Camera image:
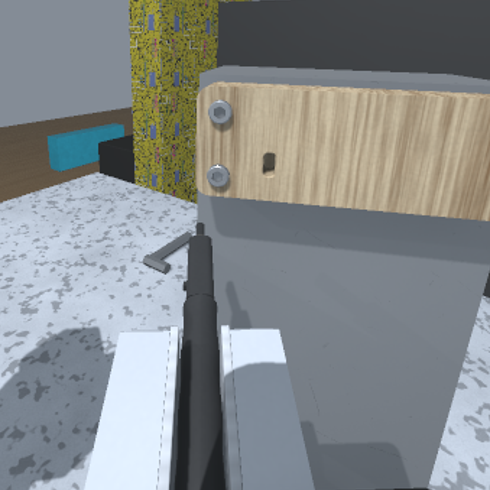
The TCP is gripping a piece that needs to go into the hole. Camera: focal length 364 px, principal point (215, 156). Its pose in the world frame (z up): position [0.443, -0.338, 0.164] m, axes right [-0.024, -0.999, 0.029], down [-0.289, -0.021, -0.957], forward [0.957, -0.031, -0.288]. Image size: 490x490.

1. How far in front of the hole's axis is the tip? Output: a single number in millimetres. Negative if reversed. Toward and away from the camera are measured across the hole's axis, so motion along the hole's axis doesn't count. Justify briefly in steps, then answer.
Tip at (200, 230), hole at (269, 165)
Gap along the axis ≈ 6.2 mm
Pushed straight in, it lands at (205, 218)
Its miss has a component of 69.2 px away from the viewer
Scale that way ≈ 3.9 px/mm
Offset = 69.2 / 3.9 = 17.7 mm
Final answer: -17.7

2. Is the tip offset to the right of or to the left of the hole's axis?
left

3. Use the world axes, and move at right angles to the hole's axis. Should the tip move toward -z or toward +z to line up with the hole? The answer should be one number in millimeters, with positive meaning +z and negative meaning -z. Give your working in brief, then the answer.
Move to the right ≈ 11.1 mm, along [-0.18, -0.96, -0.21]
Move away from the viewer ≈ -17.7 mm, along [0.04, 0.20, -0.98]
z: 11.1 × -0.21 + -17.7 × -0.98 = 15.0 mm
Final answer: 15.0

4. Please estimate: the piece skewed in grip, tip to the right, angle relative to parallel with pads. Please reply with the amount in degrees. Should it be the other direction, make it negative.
0

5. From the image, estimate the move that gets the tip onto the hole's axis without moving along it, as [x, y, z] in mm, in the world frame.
[-2.7, -14.2, 15.1]

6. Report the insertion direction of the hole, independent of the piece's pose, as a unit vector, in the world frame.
[0.98, -0.18, 0.00]

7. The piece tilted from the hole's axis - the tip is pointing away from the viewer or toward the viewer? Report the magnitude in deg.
toward, 7 degrees

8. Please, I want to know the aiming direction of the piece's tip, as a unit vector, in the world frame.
[0.99, 0.02, 0.16]

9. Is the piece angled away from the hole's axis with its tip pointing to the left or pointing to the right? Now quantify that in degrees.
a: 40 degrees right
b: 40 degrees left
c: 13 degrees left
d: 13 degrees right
c

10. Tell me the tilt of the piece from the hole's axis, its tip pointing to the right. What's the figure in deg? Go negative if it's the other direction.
-13
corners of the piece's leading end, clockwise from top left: (195, 222), (204, 222), (204, 239), (196, 239)
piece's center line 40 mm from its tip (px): (200, 422)
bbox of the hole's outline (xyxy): [262, 153, 275, 176]
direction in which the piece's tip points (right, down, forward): [-0.04, -0.44, 0.90]
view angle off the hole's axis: 18 degrees
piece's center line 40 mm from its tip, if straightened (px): (136, 382)
